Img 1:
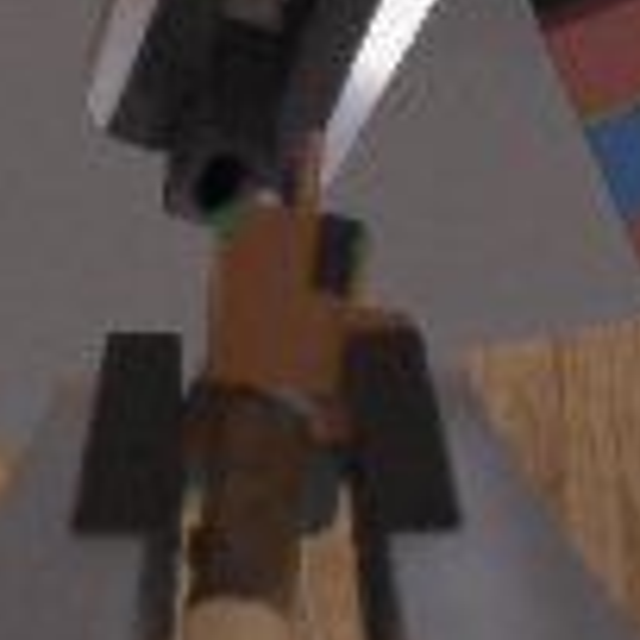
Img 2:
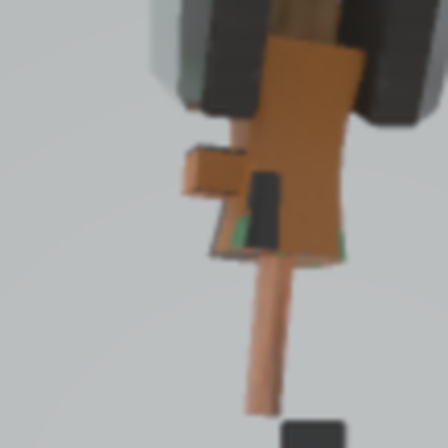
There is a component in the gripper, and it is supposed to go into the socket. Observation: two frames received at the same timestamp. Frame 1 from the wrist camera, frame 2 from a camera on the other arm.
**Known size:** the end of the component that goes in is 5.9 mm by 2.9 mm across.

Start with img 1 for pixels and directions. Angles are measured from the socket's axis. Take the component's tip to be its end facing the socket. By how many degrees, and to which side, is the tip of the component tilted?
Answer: 4.9° to the right
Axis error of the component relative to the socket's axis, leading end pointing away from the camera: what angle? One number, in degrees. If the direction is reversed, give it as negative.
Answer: 1.5
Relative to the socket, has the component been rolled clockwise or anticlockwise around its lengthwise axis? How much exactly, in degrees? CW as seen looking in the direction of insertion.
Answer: 16.8° anticlockwise
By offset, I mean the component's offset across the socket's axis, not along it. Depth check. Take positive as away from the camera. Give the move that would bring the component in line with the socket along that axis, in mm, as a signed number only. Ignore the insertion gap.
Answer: +3.2
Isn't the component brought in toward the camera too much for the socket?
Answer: Yes
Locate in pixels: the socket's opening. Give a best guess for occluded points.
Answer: [220, 185]
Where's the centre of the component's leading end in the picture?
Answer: [304, 157]
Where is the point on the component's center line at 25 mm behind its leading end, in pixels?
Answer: [275, 363]
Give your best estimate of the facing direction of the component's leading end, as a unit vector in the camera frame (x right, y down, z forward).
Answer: [0.10, -0.68, 0.73]
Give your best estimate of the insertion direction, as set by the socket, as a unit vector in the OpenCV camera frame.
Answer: [0.02, -0.70, 0.71]
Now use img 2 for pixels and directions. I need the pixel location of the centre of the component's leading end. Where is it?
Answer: [261, 416]
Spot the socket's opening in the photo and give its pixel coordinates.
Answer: [313, 419]
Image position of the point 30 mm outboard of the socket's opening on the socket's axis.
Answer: [313, 123]
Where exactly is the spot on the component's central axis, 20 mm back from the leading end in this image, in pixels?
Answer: [279, 214]
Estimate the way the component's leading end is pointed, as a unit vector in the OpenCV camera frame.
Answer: [-0.09, 0.99, 0.09]
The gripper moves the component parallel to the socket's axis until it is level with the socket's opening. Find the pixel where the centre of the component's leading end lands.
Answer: [261, 419]
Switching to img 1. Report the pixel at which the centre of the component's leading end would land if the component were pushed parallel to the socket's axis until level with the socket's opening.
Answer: [304, 155]
